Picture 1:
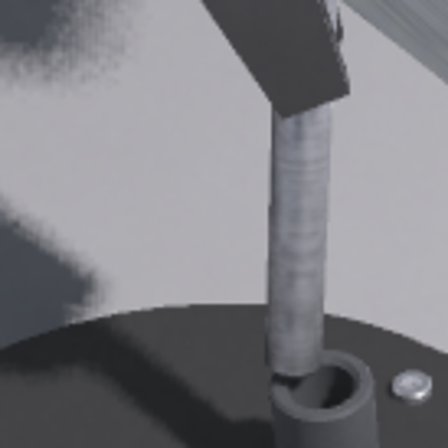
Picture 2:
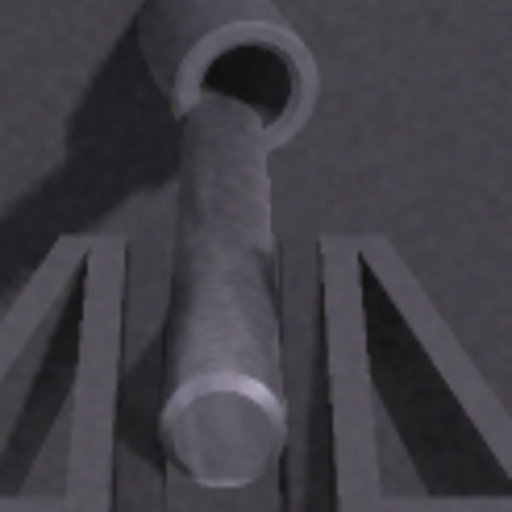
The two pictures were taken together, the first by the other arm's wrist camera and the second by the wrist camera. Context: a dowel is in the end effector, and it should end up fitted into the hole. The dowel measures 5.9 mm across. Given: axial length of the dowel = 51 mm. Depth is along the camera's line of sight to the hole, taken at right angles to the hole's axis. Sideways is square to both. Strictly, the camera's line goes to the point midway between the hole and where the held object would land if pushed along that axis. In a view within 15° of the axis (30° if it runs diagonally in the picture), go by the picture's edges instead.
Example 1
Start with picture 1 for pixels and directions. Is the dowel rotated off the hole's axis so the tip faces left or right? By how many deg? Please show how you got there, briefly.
Tip at x=292, y=366
20 mm back along its center line: x=299, y=190
If it were straight, that would be at x=277, y=215
The difference has a component of 24.4 px right
At about 10.27 px/mm, that's 24.4 / 10.27 = 2.4 mm
Its back end leans asin(2.4 / 20) = 7° that way, so its tip points left
=> 7° left
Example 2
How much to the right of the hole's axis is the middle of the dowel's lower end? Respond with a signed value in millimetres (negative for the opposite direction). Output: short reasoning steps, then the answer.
Tip at x=292, y=366, hole at x=321, y=382
Gap along the axis ≈ 0.7 mm
Pushed straight in, it lands at x=293, y=371
Its miss has a component of 26.6 px left
Scale that way ≈ 9.8 px/mm
Offset = 26.6 / 9.8 = 2.7 mm
=> -2.7
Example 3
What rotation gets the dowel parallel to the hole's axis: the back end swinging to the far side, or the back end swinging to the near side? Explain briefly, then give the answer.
Tip at x=292, y=366
20 mm back along its center line: x=299, y=190
If it were straight, that would be at x=277, y=215
The difference has a component of 27.9 px to the far side
At about 6.53 px/mm, that's 27.9 / 6.53 = 4.3 mm
Its back end leans asin(4.3 / 20) = 12° that way, so its tip points to the near side
=> Near side
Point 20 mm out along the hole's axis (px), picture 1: x=307, y=231
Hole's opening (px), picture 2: x=247, y=93
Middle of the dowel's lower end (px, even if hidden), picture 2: x=223, y=134
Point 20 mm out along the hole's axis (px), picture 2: x=320, y=206
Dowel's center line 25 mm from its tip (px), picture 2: x=223, y=248
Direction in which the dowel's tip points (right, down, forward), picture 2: [0.00, -0.31, 0.95]
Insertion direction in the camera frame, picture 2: [-0.22, -0.41, 0.89]
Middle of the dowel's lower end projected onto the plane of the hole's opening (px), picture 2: x=221, y=131
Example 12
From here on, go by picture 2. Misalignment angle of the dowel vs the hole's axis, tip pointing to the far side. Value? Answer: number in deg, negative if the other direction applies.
12
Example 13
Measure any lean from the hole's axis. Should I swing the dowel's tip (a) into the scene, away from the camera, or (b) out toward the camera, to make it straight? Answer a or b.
b
